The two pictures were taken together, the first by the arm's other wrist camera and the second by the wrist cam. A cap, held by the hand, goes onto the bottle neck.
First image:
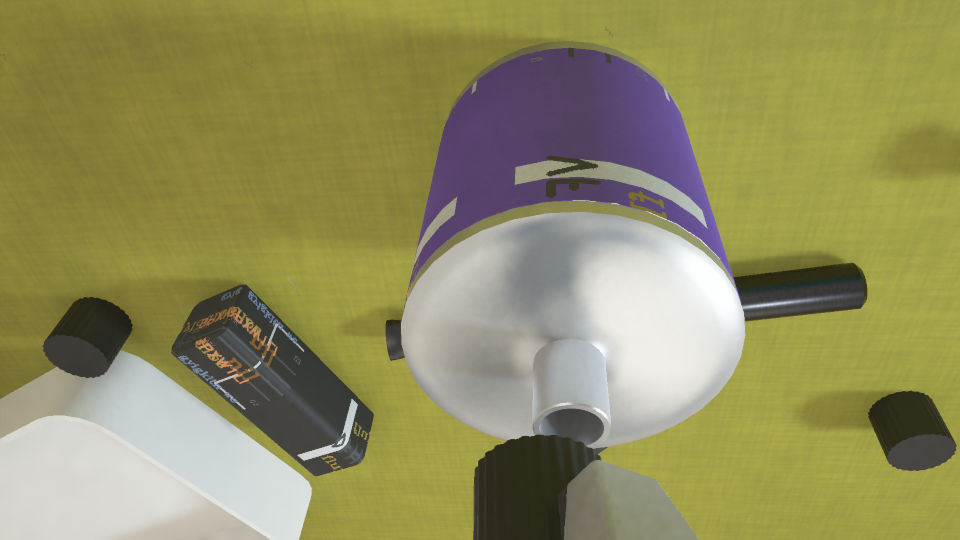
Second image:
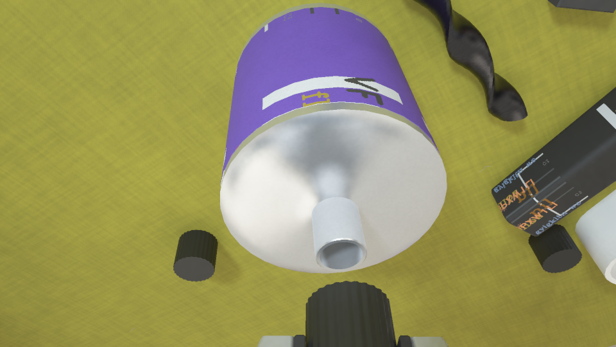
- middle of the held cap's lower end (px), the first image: (539, 475)
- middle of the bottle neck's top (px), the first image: (571, 428)
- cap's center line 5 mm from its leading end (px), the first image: (541, 506)
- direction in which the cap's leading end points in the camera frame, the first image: [0.00, -0.62, 0.78]
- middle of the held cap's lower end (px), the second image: (347, 307)
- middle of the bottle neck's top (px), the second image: (341, 256)
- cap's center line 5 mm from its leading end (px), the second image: (349, 326)
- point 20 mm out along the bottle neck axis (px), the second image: (352, 333)
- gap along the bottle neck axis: 10.4 mm
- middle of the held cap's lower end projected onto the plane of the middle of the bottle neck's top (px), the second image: (342, 270)
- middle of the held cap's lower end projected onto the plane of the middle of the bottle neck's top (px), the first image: (539, 418)
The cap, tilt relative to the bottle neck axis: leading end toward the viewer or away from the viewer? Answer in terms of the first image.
away
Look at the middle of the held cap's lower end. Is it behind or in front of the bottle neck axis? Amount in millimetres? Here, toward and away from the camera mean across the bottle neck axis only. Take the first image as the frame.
2.5 mm in front
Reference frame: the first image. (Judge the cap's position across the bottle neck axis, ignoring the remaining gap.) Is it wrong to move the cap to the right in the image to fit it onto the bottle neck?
No
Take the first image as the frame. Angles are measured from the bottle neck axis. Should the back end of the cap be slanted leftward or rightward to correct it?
It should be slanted leftward.
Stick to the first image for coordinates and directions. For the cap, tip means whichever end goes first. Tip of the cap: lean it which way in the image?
Right
